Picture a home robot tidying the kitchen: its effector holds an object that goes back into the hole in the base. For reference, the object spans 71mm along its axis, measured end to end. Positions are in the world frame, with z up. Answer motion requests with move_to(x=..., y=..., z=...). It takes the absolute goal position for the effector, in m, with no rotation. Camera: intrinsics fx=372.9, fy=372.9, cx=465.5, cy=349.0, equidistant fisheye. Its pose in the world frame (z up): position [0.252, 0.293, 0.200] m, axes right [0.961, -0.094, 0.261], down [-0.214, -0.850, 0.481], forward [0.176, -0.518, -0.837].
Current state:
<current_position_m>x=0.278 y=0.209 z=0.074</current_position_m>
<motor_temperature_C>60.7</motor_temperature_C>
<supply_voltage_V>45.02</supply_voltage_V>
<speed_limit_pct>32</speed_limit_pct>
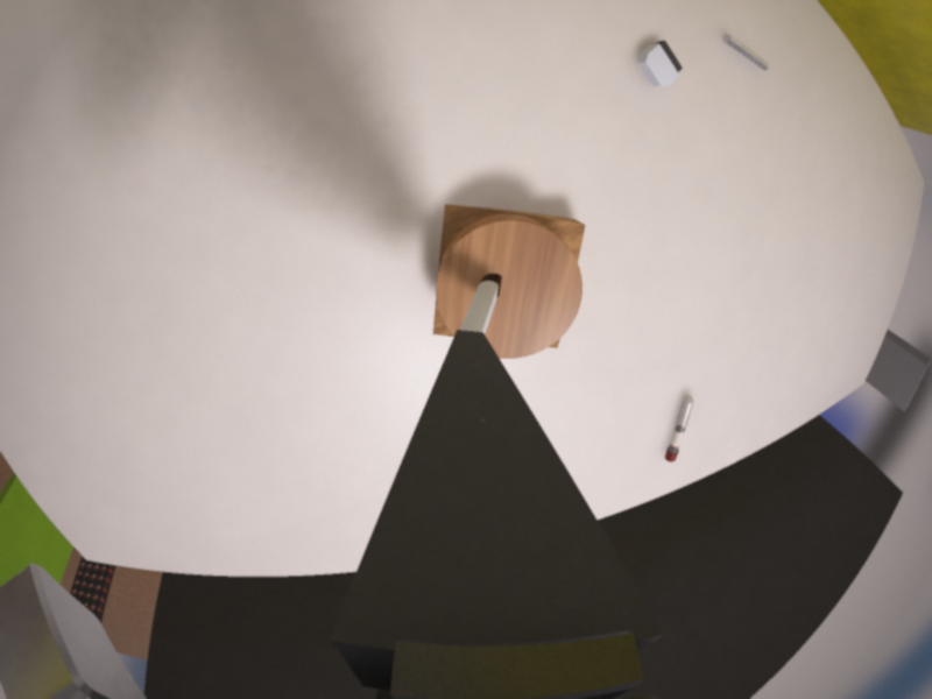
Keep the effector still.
move_to(x=0.278, y=0.209, z=0.074)
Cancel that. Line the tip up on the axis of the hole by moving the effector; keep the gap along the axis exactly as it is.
move_to(x=0.280, y=0.210, z=0.074)
